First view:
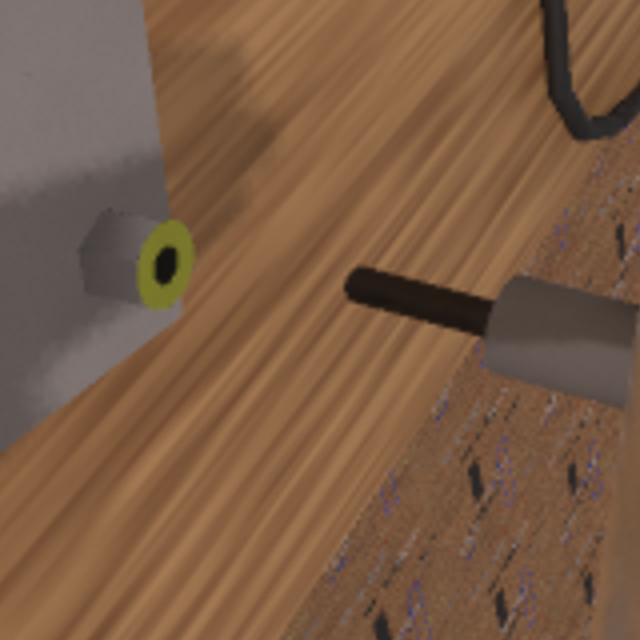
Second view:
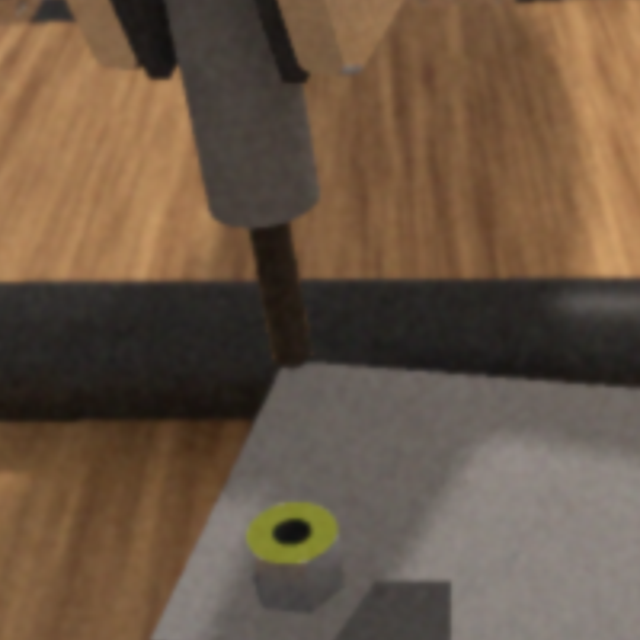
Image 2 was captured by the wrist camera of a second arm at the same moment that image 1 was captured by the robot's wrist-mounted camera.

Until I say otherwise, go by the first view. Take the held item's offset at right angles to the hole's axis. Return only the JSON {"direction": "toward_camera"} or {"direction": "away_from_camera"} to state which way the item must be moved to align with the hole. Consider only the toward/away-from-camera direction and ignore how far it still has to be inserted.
{"direction": "away_from_camera"}
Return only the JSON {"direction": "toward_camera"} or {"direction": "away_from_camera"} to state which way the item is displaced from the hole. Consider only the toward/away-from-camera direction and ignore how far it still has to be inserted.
{"direction": "toward_camera"}
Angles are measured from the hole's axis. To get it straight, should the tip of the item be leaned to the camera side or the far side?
Lean it 2° to the far side.
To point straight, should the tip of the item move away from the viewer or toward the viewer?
away
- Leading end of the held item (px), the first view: [351, 282]
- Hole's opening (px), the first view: [165, 265]
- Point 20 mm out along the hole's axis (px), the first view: [326, 297]
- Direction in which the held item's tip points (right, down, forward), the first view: [-0.94, -0.23, 0.27]
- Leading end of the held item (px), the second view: [294, 361]
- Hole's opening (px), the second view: [292, 532]
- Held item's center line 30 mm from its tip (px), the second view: [242, 80]
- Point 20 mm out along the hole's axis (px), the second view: [274, 384]
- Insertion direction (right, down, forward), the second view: [0.03, 0.83, 0.55]
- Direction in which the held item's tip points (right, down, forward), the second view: [0.09, 0.84, 0.54]
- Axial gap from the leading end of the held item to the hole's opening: 23 mm
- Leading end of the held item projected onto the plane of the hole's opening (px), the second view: [312, 534]
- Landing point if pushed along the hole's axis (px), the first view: [163, 245]
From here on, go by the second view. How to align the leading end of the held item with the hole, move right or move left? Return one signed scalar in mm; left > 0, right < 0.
2
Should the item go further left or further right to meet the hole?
left
